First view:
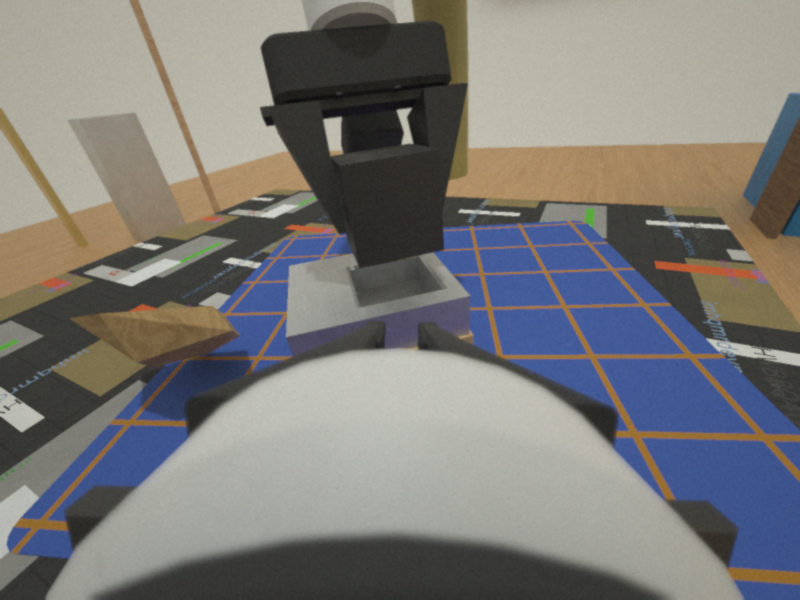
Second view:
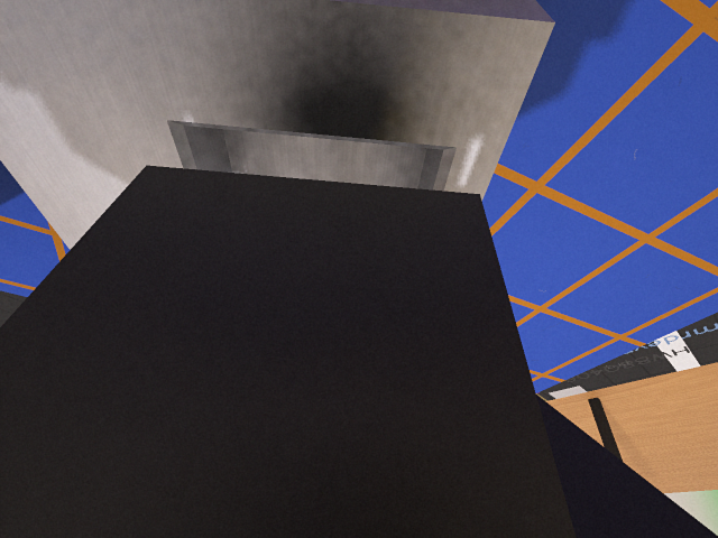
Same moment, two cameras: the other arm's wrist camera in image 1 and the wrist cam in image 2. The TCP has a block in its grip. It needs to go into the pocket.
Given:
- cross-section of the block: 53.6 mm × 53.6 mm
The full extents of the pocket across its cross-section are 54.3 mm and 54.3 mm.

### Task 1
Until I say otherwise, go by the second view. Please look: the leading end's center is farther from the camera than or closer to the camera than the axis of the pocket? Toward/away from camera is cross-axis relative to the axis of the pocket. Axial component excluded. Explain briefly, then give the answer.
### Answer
The second view: leading end at [317, 288], pocket at [315, 237]
The first view: leading end at [392, 245], pocket at [392, 277]
Let g be the gap along the axis, d the offset away from the second view's camera, and s the offset to the right in the second view
s ≈ 2.5 mm
In the second view it looks 10.6 mm out along the axis: 0.71 g + 0.7 d - 0.01 s = 10.6
In the first view it looks 21.1 mm out along the axis: 0.88 g - 0.48 d + 0.02 s = 21.1
Solving: g = 20.7 mm, d = -5.8 mm
Final answer: Closer

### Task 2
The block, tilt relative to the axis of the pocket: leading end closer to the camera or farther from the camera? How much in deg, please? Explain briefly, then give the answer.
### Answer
Leading end at [317, 288]
30 mm back along its center line: [289, 432]
If it were straight, that would be at [292, 437]
The difference has a component of 3.3 px closer to the camera
At about 1.86 px/mm, that's 3.3 / 1.86 = 1.8 mm
Its rear end leans asin(1.8 / 30) = 3° that way, so its leading end points farther from the camera
Final answer: Farther, 3°

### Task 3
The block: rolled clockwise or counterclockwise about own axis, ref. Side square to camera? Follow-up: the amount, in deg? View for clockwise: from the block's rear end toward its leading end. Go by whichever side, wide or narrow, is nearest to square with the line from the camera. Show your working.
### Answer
Across its leading end, its midline runs from [191, 277] to [442, 299]
Square to the camera, that would run from [188, 264] to [437, 310]
So it's rolled about 9° counterclockwise
Final answer: Counterclockwise, 9°

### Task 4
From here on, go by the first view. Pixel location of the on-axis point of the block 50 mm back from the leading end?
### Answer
[381, 166]

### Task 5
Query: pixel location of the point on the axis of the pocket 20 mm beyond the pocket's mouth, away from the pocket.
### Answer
[389, 250]

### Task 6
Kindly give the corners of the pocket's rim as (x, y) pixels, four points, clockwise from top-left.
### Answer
[348, 268], [418, 254], [443, 287], [359, 305]

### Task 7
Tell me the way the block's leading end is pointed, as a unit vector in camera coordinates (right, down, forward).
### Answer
[0.12, 0.86, 0.50]

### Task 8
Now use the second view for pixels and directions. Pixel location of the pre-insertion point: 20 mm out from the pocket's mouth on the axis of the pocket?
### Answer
[303, 299]

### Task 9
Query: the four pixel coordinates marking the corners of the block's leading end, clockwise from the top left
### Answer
[146, 164], [479, 193], [420, 363], [219, 345]

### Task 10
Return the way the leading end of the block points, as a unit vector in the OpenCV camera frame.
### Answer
[0.07, -0.72, 0.69]

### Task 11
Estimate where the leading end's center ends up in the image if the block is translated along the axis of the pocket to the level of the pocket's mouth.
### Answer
[328, 222]

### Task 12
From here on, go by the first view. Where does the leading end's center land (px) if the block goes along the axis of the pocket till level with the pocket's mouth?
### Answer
[395, 272]

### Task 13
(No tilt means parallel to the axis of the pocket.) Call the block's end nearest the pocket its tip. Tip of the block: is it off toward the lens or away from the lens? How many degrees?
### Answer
Toward the lens, 3°

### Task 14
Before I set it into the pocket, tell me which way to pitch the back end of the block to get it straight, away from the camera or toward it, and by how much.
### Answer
Toward the camera by 3°
